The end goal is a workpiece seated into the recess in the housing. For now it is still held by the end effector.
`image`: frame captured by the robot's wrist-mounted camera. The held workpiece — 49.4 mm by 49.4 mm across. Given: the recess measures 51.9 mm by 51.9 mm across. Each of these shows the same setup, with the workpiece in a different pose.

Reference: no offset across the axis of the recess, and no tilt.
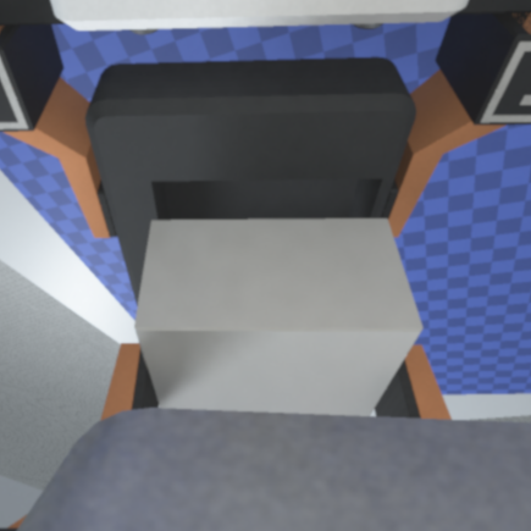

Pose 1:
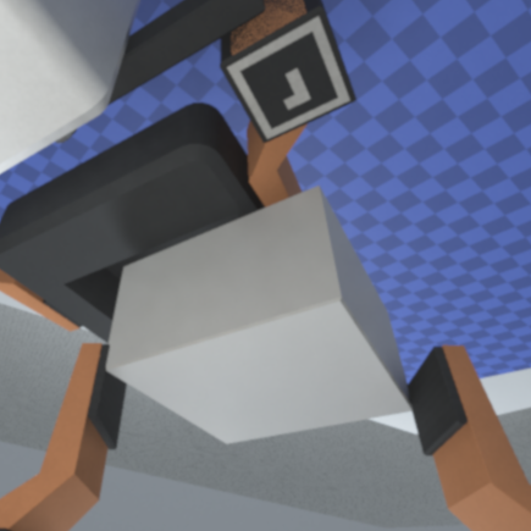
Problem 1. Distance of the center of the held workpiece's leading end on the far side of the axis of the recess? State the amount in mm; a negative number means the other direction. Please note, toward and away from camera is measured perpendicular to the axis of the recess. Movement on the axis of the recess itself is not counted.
-11
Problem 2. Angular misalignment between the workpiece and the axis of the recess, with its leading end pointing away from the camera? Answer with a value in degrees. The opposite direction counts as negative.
0
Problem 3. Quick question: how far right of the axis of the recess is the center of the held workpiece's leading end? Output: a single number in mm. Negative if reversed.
17
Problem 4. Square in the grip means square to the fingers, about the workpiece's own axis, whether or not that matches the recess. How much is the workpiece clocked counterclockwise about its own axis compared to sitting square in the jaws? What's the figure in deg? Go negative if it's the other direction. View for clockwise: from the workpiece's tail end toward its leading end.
30
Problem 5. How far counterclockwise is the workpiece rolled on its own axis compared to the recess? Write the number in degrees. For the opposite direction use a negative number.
1
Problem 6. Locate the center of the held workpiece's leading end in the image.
(262, 289)
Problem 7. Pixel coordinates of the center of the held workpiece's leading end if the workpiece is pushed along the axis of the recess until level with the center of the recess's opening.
(261, 281)

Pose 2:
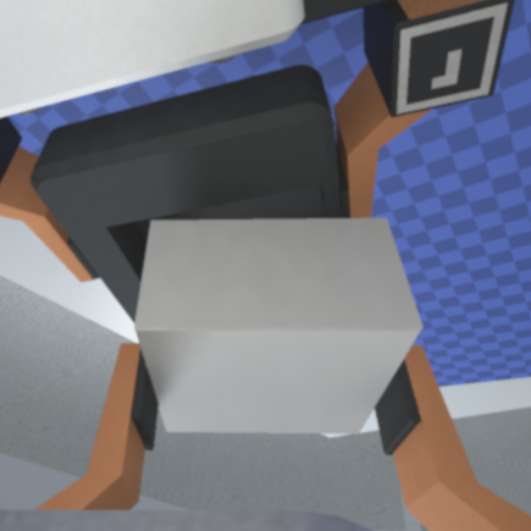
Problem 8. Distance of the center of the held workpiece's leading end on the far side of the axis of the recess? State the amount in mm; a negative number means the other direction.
-4
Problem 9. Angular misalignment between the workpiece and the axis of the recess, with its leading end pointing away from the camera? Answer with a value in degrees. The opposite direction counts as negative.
0
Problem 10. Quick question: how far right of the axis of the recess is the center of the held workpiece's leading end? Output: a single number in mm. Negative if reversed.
7
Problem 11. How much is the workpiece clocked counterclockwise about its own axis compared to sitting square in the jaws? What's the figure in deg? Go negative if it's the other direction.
0
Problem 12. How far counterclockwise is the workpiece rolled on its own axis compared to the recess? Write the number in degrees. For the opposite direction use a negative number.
-14
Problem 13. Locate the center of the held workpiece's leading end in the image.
(261, 289)
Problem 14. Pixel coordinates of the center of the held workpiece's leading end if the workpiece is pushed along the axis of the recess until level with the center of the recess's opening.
(260, 266)

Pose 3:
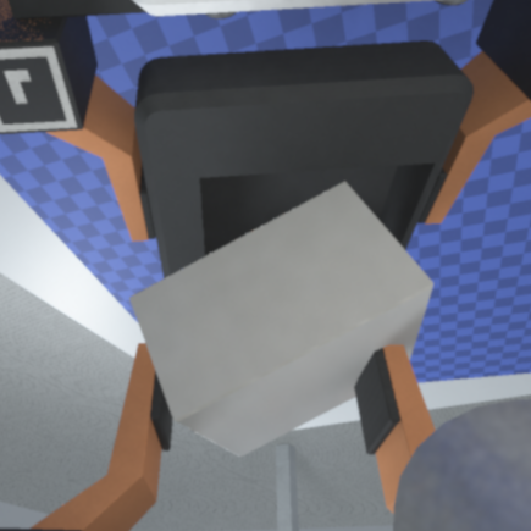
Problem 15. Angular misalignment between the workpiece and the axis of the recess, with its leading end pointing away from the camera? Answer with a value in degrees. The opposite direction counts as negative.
-9
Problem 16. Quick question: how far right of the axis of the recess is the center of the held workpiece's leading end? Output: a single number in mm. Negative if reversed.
-13
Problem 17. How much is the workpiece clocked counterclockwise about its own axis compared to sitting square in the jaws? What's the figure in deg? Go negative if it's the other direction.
15
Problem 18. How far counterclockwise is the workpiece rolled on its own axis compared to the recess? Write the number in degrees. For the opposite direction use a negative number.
16
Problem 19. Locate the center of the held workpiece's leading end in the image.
(258, 291)
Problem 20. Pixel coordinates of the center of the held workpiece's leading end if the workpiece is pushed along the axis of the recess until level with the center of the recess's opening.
(253, 256)

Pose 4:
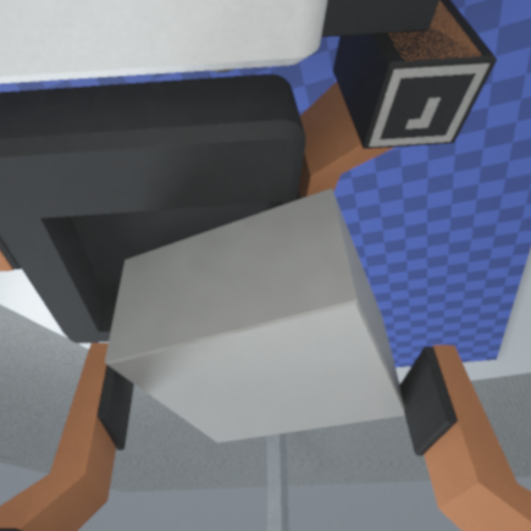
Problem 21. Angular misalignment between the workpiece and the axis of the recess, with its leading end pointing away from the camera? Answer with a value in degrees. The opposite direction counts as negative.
4
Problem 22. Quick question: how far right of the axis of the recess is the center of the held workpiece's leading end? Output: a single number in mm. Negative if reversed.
22
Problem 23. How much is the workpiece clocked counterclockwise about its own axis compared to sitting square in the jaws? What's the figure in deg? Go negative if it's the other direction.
25
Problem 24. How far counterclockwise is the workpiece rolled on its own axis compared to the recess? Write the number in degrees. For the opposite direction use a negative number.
25
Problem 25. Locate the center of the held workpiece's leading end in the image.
(262, 289)
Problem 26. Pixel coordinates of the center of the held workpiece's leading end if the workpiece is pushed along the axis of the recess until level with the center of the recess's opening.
(259, 272)

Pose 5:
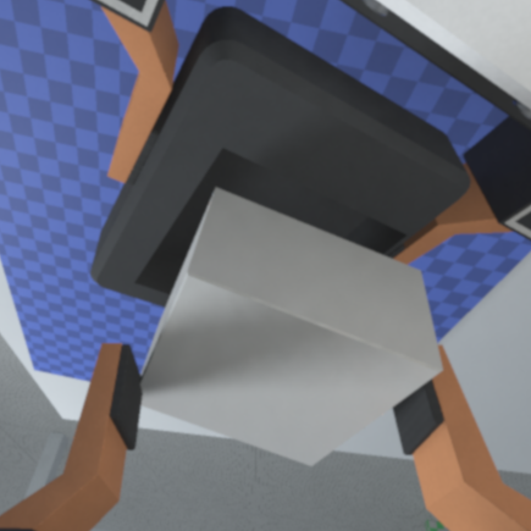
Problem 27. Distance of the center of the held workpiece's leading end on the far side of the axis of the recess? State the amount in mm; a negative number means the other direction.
4
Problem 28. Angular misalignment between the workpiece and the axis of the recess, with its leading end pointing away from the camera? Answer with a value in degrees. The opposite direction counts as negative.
9
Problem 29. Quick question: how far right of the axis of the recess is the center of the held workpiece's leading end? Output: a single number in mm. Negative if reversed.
3
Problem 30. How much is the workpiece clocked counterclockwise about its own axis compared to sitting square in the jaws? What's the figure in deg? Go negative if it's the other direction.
-21
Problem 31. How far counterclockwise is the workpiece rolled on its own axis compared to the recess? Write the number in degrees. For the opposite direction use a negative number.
10
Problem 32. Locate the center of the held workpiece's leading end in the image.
(273, 297)
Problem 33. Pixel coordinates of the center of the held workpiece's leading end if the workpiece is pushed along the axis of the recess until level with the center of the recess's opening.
(271, 269)

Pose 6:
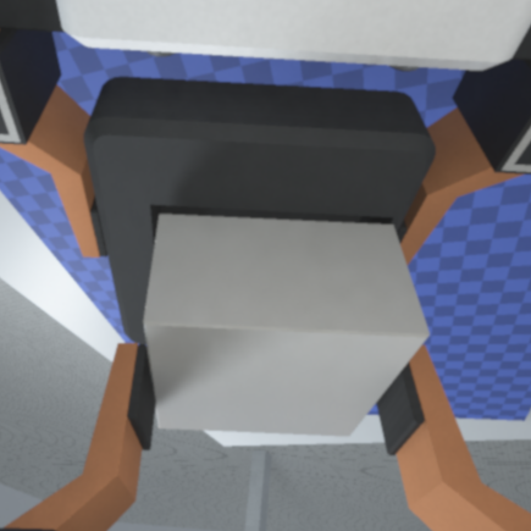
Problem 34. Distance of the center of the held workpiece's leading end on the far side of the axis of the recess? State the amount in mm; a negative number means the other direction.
-1
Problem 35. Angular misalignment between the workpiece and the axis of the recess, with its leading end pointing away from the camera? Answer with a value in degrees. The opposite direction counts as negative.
0
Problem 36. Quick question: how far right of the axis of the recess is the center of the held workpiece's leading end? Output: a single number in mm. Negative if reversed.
1
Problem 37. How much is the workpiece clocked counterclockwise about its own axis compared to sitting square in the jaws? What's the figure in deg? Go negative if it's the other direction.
-4
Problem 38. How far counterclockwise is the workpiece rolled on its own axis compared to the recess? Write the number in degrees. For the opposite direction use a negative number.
0
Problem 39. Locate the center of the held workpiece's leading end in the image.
(261, 289)
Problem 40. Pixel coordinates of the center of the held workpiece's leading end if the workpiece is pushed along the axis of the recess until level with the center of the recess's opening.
(261, 284)

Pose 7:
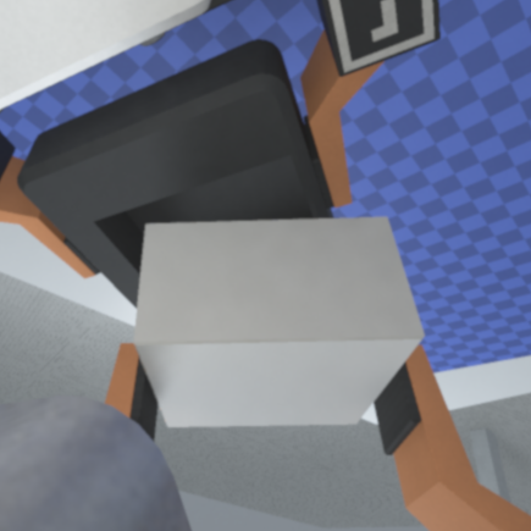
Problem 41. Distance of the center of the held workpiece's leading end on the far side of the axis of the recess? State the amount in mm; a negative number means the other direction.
-4
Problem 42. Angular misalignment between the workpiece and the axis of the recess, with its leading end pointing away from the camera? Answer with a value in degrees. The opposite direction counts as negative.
-5
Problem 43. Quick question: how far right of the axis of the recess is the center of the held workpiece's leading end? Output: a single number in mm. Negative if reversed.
9
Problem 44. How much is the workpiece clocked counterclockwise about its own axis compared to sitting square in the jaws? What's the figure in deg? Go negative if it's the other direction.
0
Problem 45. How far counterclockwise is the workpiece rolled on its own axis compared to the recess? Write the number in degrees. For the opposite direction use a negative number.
-22
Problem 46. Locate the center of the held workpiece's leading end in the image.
(259, 285)
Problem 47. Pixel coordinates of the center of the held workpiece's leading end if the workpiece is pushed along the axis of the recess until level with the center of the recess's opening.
(257, 248)
